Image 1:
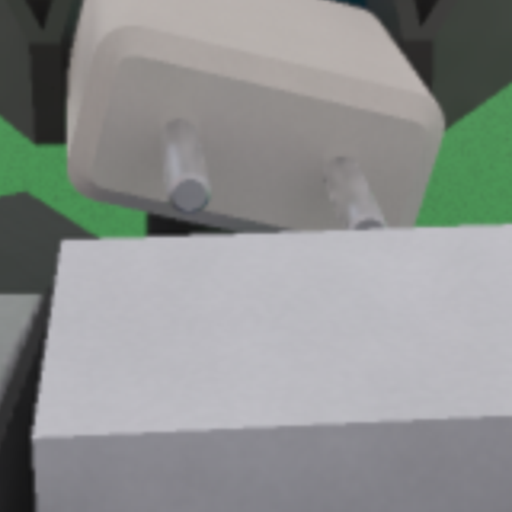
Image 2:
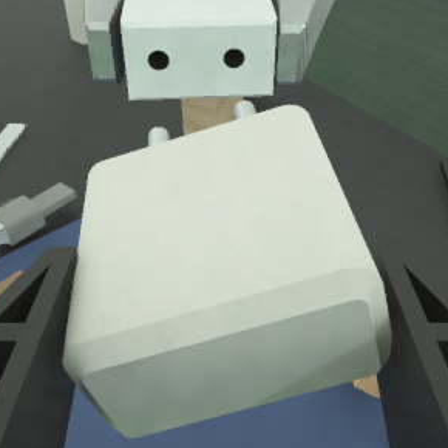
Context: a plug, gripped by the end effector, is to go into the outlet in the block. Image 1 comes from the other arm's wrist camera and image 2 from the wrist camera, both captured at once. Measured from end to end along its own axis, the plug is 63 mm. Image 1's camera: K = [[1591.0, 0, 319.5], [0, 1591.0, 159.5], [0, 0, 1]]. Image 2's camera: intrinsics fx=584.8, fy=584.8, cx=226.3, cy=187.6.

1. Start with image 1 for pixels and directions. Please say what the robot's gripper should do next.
Tilt the plug's tail end 2° right, pivoting on its tip. Roll it 16° clockwise, as seen from its tail end. Then push it straight in.
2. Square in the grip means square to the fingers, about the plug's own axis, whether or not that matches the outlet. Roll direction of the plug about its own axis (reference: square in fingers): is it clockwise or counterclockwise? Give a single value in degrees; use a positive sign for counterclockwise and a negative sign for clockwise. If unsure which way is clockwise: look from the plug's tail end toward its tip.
16
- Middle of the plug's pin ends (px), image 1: [280, 214]
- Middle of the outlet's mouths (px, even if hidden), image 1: [310, 335]
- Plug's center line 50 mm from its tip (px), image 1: [234, 75]
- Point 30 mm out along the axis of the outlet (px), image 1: [282, 211]
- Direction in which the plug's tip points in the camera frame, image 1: [0.14, 0.33, -0.93]
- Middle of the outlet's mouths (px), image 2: [196, 59]
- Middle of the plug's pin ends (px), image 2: [200, 121]
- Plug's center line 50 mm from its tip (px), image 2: [225, 296]
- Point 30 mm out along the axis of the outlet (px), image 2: [199, 121]
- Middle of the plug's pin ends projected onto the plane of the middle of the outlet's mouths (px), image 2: [197, 60]
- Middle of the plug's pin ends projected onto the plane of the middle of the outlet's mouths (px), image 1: [306, 337]
